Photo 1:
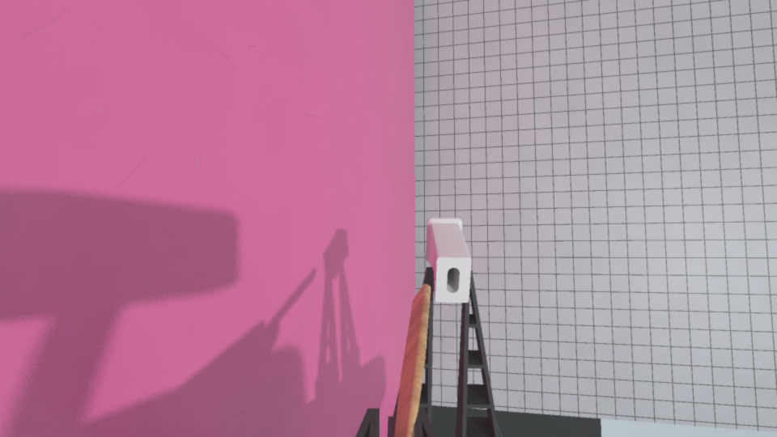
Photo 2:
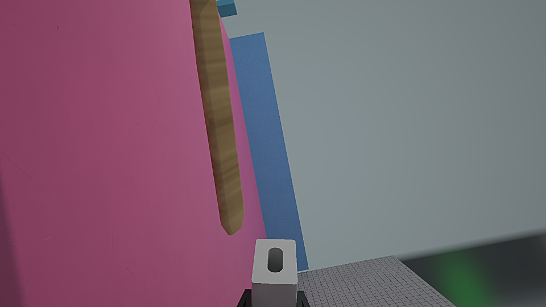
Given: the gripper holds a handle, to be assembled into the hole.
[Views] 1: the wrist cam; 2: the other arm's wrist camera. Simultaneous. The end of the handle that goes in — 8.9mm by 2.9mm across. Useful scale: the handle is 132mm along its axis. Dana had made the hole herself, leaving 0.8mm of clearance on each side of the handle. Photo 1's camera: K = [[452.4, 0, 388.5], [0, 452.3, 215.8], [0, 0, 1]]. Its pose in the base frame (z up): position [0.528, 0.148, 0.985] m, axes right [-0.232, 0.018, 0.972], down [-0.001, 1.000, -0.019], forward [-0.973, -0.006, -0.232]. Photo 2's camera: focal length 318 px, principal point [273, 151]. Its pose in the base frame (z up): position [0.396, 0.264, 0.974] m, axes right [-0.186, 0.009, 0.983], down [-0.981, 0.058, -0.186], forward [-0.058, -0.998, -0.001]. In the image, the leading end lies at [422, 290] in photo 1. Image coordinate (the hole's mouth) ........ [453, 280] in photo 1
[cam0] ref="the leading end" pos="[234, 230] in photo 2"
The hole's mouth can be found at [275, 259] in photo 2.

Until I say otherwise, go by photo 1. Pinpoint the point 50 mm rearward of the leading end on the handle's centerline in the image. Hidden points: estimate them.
[411, 376]
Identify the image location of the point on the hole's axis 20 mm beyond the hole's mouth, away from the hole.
[459, 308]
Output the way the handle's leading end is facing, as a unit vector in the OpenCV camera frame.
[0.12, -0.27, 0.96]
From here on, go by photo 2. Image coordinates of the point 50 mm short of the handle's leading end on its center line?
[209, 49]
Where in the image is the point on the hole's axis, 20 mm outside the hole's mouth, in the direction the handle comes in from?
[276, 201]
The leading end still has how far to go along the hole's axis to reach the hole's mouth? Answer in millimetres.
9 mm
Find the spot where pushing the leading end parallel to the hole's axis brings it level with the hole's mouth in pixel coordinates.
[235, 255]
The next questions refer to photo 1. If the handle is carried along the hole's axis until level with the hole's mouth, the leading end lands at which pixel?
[421, 277]
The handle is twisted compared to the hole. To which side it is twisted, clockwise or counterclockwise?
Clockwise
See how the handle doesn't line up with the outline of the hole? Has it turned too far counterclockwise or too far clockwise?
clockwise
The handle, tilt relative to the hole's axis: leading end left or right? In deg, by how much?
right, 5°
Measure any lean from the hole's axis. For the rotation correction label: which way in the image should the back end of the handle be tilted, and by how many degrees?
Right, 5°
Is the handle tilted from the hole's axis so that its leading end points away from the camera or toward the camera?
away
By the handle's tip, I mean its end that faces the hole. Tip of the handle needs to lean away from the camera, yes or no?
No
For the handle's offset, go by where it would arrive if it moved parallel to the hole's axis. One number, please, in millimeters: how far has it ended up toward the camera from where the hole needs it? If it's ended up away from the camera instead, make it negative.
+3 mm
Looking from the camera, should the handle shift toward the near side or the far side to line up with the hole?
Far side
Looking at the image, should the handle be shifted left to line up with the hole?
No
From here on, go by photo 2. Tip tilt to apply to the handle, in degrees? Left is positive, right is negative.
+5°
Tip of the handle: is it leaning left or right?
Right.
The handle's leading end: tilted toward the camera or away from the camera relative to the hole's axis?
toward
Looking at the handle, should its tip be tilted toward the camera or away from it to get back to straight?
away
